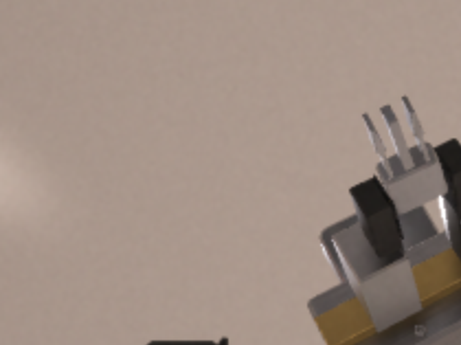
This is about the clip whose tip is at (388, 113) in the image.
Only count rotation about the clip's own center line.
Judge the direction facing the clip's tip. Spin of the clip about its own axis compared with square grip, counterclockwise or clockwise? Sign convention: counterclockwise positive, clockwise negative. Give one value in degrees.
-6.0
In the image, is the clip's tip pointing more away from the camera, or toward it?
toward
